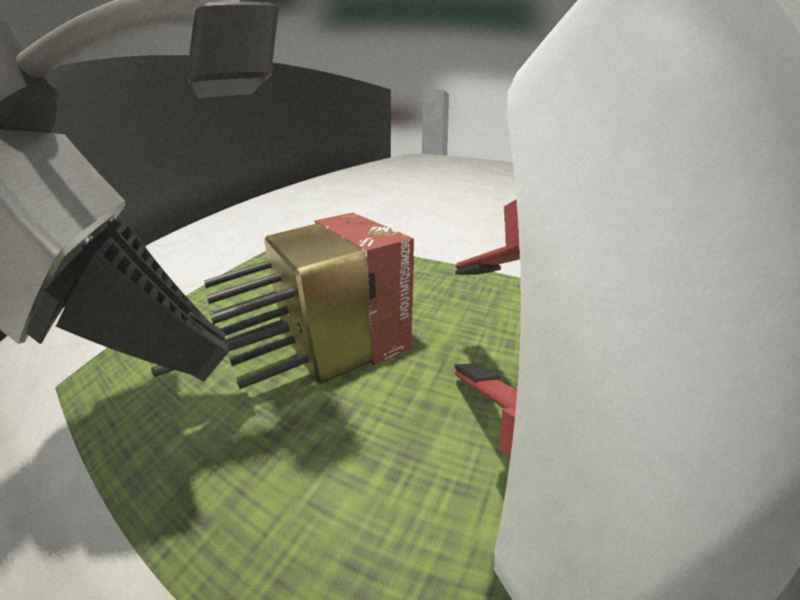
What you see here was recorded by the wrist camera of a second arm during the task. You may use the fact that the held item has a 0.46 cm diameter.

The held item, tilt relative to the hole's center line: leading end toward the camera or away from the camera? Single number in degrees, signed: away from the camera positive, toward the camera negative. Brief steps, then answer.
If it were straight, the held item would be seen about 80° from end-on
It's seen about 81° from end-on
Its tail end leans 81 - 80 = 1° away from the camera, so its leading end points toward the camera
Final answer: -1
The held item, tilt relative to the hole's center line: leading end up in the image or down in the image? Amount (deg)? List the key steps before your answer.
Leading end at [288, 326]
50 mm back along its center line: [188, 360]
If it were straight, that would be at [189, 363]
The difference has a component of 3.1 px up in the image
At about 2.28 px/mm, that's 3.1 / 2.28 = 1.4 mm
Its tail end leans asin(1.4 / 50) = 2° that way, so its leading end points down in the image
Final answer: Down, 2°
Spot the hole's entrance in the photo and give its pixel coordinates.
[299, 327]
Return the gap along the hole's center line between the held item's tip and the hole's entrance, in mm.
5.4 mm
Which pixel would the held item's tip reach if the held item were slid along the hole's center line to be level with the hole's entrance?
[298, 322]
